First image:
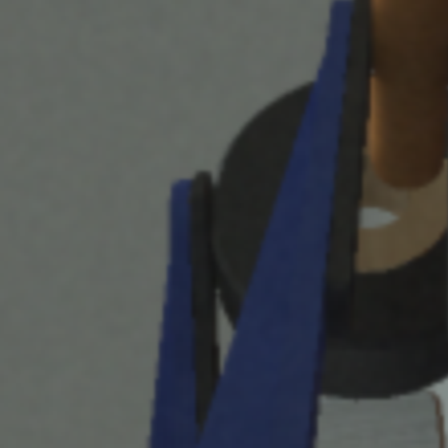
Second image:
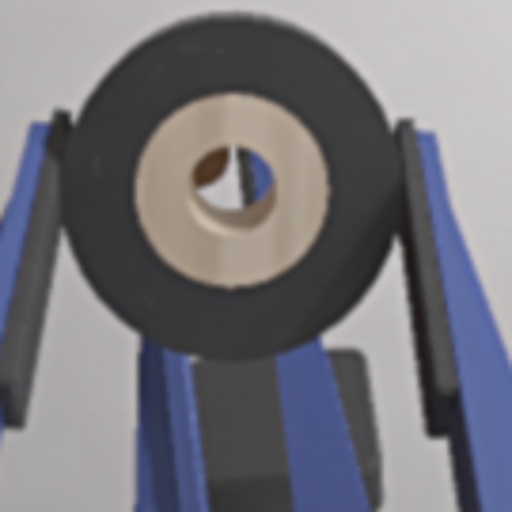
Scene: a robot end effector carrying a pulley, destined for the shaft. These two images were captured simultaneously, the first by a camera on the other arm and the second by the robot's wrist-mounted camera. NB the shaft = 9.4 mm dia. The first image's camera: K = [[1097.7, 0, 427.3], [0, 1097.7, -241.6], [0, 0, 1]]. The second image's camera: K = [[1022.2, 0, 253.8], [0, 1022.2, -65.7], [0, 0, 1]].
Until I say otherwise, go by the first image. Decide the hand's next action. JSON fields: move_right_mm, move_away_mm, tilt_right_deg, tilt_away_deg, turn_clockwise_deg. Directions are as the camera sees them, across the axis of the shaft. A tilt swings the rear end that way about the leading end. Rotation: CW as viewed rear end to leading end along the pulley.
{"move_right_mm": 4.8, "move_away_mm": 1.0, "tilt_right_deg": 0, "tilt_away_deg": 0, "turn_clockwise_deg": 0}
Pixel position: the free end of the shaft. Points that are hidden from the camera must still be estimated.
[407, 158]
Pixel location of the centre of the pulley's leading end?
[369, 190]
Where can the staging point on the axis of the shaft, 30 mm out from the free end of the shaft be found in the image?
[403, 295]
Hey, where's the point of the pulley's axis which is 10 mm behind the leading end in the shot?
[369, 237]
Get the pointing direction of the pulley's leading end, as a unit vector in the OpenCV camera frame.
[0.03, -0.84, -0.54]
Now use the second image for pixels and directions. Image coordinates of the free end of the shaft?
[196, 154]
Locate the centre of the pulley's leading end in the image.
[232, 167]
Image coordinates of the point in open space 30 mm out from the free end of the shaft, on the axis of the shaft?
[184, 219]
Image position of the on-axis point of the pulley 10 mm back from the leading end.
[232, 187]
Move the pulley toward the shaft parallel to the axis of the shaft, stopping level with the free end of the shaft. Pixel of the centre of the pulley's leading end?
[232, 158]
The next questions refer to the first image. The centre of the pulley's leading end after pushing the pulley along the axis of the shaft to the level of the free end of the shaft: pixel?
[369, 164]
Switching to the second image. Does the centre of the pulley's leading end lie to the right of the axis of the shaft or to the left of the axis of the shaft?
right
